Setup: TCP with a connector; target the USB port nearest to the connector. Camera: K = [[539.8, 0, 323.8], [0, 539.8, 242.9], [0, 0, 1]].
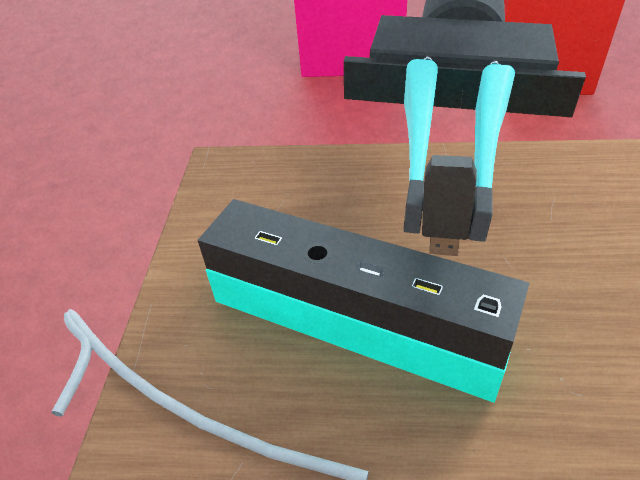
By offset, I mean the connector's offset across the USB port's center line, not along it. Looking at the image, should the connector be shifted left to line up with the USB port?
Yes
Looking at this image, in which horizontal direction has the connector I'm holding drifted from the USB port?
To the right.
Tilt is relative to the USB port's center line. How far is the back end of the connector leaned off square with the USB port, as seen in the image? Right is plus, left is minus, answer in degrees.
-2°
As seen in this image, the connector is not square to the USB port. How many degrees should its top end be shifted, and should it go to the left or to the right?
2 degrees, to the right
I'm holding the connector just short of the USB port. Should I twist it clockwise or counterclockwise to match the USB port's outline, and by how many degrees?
Clockwise, 13 degrees.
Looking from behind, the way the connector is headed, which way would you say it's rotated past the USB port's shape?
Counterclockwise.
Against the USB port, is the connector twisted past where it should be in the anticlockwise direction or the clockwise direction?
anticlockwise
